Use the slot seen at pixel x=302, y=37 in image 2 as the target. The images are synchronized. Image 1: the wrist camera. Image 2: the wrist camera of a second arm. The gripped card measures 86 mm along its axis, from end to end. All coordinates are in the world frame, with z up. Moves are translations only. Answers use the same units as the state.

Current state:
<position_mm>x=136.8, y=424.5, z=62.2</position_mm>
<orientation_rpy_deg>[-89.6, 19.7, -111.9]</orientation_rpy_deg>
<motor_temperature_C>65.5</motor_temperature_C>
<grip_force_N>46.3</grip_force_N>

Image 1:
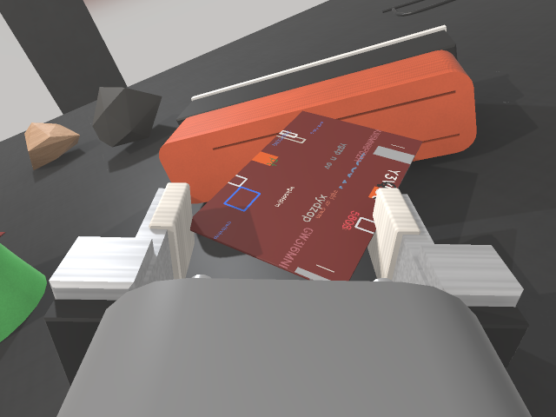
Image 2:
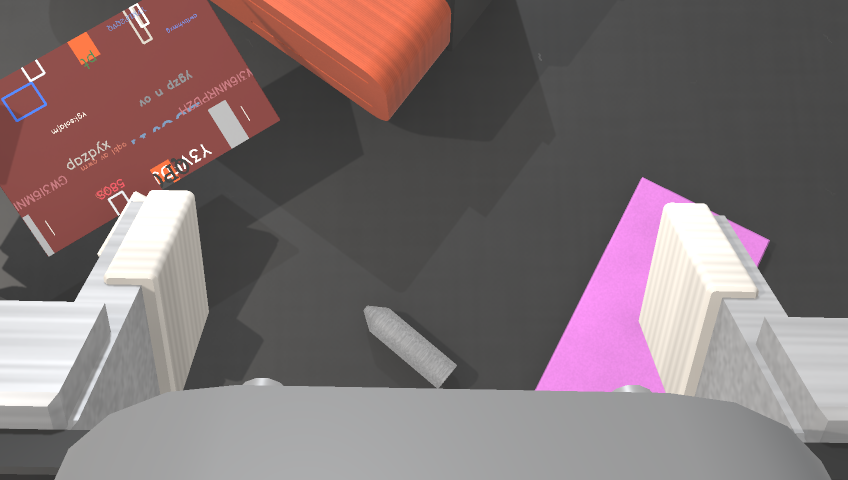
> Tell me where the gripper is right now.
x=136.8, y=424.5, z=62.2
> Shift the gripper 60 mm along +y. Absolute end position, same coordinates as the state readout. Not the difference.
x=136.8, y=484.5, z=62.2
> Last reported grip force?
46.3 N
